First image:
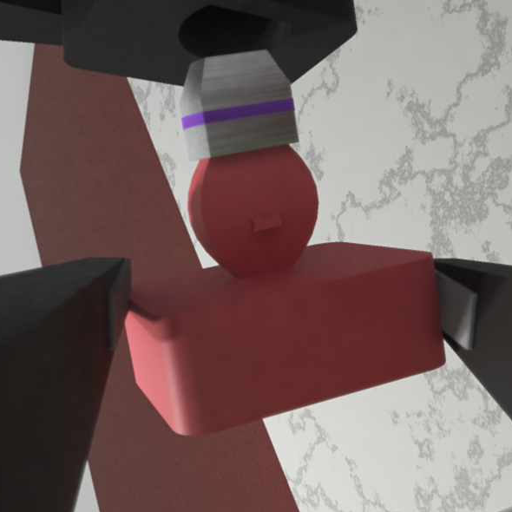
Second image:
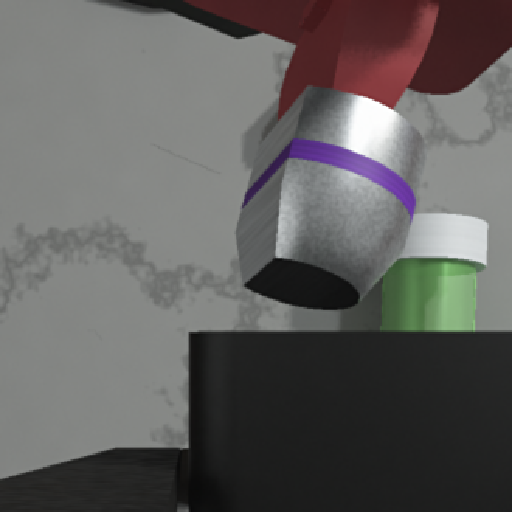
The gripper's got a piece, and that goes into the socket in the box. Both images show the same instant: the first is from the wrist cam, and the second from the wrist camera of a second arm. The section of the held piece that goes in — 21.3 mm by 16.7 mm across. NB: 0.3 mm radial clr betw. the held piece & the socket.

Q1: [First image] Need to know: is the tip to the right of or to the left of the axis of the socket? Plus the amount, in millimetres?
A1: 1.7 mm left
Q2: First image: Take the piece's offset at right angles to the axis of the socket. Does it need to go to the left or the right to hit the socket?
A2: right
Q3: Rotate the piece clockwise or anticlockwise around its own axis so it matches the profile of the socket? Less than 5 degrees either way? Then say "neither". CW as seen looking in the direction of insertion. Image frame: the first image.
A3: clockwise
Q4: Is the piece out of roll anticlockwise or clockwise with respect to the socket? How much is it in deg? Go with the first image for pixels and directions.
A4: 13 degrees anticlockwise
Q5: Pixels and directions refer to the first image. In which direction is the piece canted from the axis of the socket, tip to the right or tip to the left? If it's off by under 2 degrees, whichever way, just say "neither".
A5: left
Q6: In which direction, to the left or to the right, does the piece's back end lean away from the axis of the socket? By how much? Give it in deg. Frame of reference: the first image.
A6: 4 degrees right
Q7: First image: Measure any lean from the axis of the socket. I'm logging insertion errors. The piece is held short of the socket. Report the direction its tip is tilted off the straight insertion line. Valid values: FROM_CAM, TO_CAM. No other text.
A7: TO_CAM
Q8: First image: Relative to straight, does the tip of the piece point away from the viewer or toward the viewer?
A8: toward
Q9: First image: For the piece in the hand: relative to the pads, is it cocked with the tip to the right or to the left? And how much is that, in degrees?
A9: 10 degrees left
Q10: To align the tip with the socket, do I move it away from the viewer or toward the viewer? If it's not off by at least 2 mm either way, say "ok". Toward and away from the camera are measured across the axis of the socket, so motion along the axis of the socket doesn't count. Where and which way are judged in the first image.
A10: ok
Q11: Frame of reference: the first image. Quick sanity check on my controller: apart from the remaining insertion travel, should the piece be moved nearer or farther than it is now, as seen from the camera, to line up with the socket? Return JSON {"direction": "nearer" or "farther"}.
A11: {"direction": "farther"}
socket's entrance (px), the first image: [235, 32]
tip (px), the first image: [228, 58]
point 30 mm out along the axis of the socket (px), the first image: [249, 182]
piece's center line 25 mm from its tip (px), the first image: [250, 190]
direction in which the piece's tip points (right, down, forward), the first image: [-0.17, -0.98, -0.13]
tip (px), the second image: [294, 284]
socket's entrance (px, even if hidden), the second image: [291, 337]
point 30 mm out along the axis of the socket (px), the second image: [293, 59]
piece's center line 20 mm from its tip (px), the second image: [337, 116]
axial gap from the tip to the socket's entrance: 5.7 mm
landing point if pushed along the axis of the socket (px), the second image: [293, 337]
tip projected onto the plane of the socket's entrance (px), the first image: [226, 30]
